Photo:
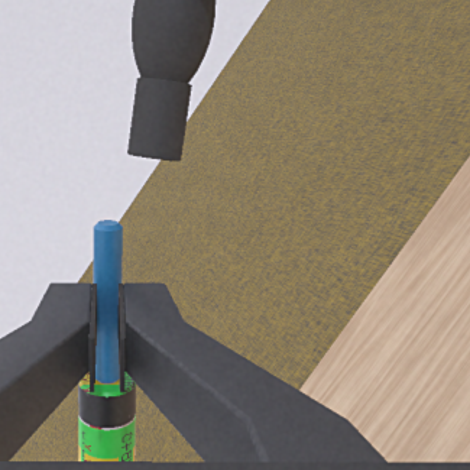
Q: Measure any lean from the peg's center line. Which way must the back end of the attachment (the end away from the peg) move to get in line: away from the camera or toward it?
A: Toward it
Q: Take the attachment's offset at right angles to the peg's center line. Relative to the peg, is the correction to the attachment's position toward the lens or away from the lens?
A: Toward the lens
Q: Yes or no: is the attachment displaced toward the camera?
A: No
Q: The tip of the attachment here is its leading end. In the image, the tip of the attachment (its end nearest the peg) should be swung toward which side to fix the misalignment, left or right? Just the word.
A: right
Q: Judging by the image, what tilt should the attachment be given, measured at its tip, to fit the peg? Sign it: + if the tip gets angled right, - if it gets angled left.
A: 7°
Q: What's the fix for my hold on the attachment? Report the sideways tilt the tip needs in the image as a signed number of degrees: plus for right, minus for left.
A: 7°
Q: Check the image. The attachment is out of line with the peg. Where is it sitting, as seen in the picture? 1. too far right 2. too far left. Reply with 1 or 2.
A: 1
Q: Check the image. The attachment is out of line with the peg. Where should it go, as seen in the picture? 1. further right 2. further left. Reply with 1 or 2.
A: 2
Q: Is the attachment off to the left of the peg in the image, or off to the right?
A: It's off to the right.
